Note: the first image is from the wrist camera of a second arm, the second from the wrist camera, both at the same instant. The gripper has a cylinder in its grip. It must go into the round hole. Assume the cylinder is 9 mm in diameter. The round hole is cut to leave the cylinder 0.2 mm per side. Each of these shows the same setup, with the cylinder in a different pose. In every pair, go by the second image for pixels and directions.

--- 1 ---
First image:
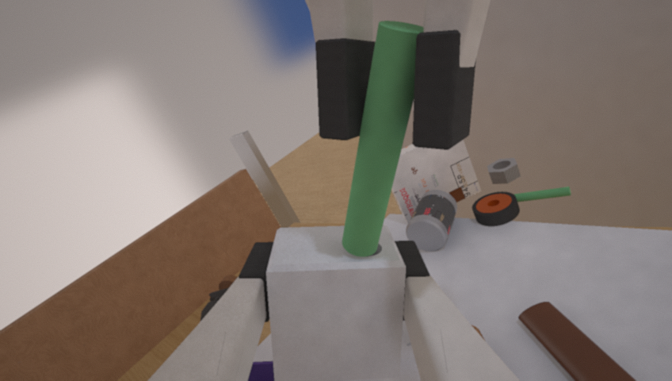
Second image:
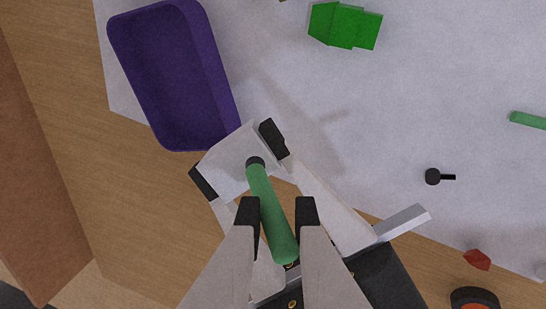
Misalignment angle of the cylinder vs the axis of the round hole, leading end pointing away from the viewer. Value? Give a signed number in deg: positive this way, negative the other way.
-7
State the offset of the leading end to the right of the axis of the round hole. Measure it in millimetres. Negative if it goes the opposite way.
1
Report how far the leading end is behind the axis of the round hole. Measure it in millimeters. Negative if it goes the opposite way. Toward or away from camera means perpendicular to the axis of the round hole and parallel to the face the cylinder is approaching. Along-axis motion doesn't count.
2
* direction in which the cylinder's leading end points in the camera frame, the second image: [-0.26, -0.44, 0.86]

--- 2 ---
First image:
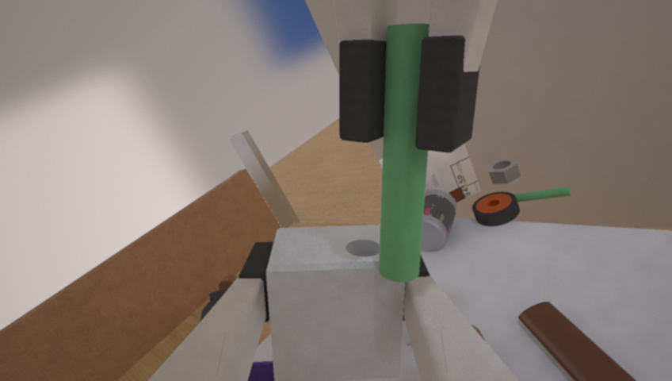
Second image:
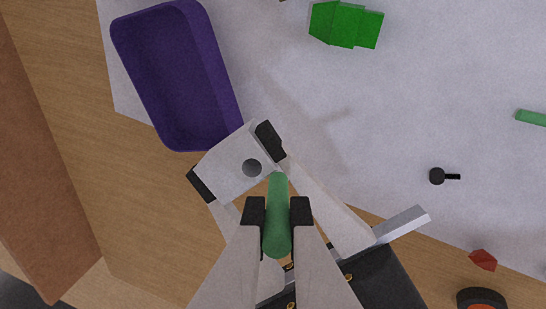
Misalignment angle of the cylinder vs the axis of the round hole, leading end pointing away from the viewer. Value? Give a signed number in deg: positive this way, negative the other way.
0
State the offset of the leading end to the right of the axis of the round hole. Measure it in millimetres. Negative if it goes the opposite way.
13
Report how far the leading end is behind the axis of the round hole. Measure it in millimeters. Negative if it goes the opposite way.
4
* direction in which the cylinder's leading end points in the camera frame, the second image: [0.01, -0.30, 0.95]

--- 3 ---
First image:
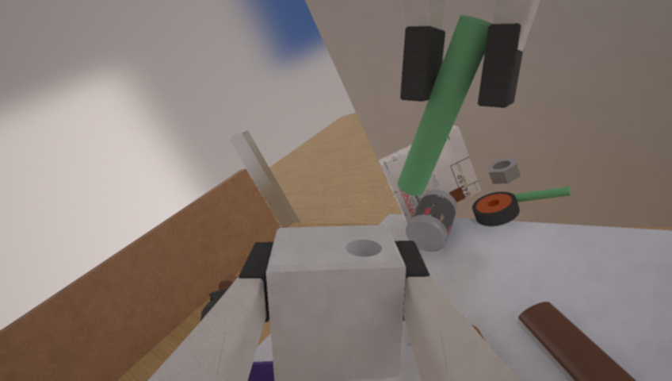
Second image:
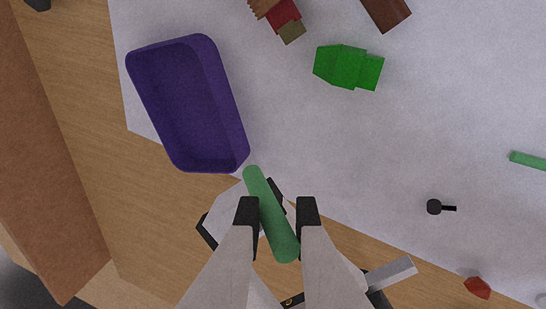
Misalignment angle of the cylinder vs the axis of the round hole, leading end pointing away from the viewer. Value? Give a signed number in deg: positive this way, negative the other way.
-3
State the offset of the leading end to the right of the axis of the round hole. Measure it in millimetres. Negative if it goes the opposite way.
-8
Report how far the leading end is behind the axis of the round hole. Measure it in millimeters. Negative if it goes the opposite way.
-31
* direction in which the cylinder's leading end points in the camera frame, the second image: [-0.30, -0.42, 0.86]

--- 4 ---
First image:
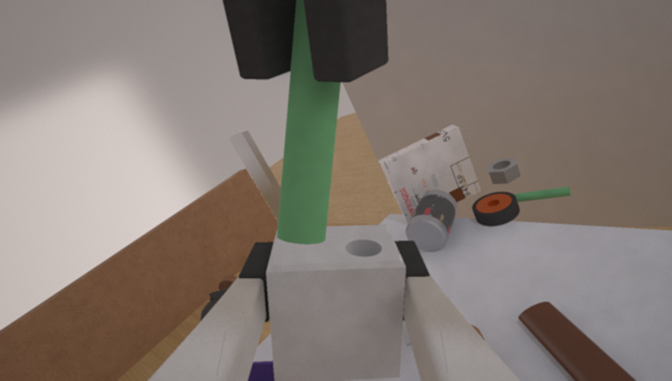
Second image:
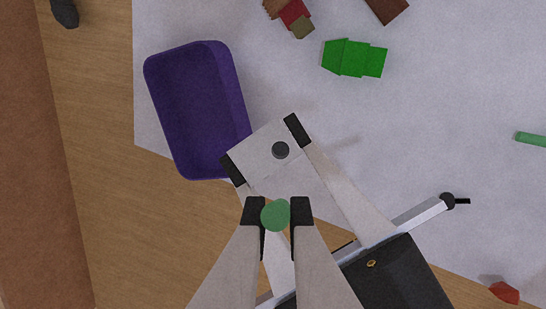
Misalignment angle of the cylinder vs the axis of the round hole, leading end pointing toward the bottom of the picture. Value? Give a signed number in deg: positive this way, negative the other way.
13
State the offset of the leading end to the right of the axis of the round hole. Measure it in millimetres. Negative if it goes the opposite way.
0
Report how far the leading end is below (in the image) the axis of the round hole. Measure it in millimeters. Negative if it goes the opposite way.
26
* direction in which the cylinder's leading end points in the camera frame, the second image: [0.04, 0.14, 0.99]

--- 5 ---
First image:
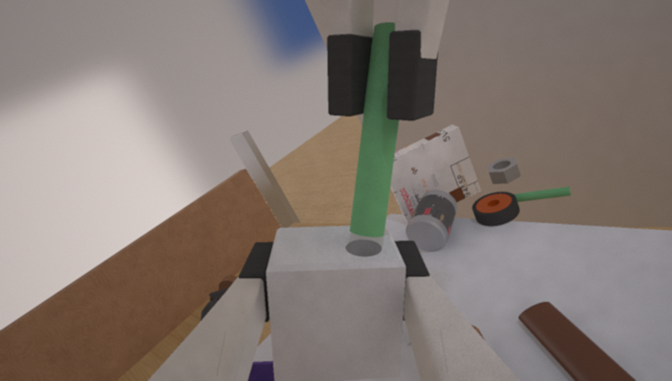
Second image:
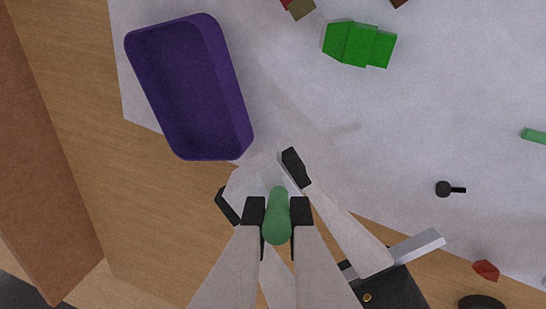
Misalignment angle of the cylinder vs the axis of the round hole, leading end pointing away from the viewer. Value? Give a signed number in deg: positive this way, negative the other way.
14
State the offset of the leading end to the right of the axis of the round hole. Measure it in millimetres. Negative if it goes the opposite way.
0
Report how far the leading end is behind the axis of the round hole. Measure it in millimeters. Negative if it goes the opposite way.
-2
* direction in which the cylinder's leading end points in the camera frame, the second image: [0.01, -0.06, 1.00]
